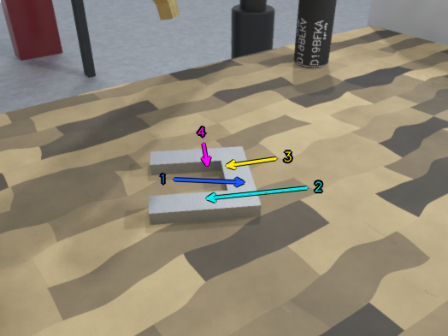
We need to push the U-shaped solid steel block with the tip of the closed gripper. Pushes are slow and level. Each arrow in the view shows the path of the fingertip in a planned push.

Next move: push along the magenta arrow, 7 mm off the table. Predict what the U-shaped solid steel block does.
It slides along with almost no turn.
